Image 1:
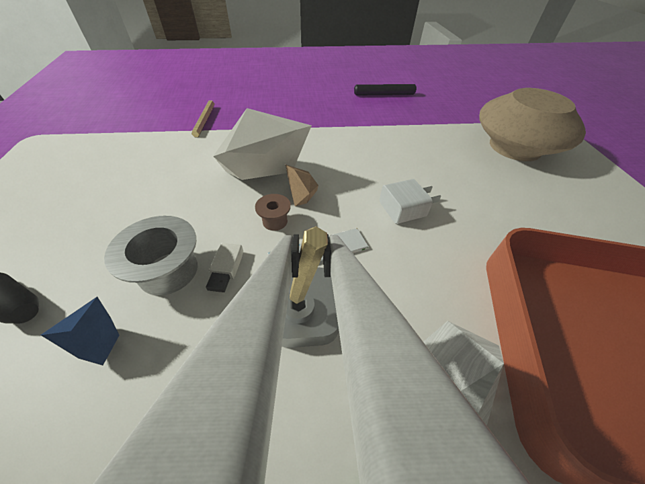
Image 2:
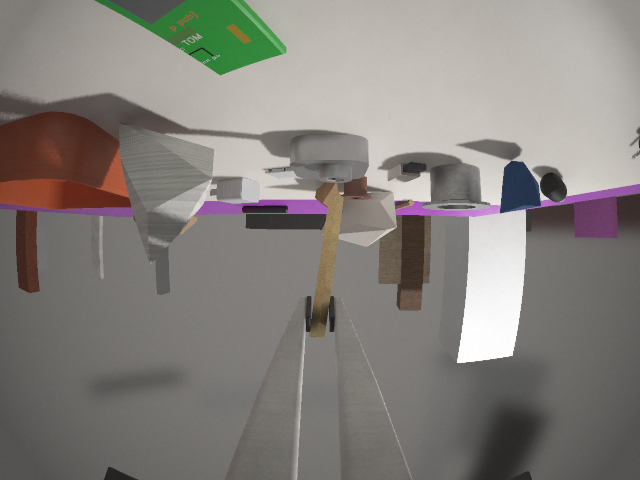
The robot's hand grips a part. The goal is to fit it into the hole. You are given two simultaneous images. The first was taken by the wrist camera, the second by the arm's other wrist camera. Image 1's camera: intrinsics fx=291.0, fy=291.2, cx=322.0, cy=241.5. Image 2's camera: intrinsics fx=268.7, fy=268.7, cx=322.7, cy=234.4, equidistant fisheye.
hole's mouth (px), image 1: (298, 303)
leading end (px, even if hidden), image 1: (296, 296)
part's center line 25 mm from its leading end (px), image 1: (301, 282)
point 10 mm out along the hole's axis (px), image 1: (298, 295)
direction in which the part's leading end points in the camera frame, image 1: [-0.16, 0.43, 0.89]
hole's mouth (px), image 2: (335, 179)
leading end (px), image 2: (336, 196)
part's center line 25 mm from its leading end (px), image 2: (330, 241)
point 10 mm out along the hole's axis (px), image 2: (335, 197)
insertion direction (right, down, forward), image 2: [0.01, -1.00, 0.00]
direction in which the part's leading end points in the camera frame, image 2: [0.14, -0.96, 0.25]
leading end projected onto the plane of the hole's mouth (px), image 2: (336, 179)
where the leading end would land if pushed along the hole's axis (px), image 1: (297, 304)

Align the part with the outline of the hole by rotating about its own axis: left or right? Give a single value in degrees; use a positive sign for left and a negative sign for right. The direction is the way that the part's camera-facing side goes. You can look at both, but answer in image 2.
3

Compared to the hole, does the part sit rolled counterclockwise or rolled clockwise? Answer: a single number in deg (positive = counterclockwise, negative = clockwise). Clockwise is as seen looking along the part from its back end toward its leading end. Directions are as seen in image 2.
-3

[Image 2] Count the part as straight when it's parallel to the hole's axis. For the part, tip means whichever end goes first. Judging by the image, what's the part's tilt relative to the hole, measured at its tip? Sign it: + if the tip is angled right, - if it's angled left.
7°

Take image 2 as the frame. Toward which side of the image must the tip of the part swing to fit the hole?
Left

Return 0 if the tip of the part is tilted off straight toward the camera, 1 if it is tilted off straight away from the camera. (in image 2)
1

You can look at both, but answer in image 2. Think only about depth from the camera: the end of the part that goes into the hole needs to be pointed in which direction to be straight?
Toward the camera
